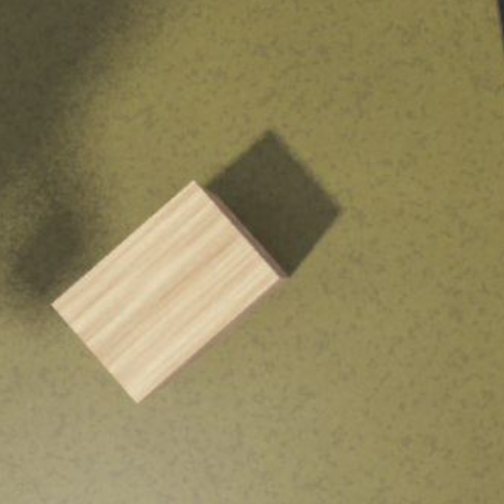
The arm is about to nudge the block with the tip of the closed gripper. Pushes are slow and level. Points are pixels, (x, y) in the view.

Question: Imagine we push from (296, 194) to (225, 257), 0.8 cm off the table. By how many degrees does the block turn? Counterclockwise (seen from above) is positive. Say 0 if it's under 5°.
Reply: 0
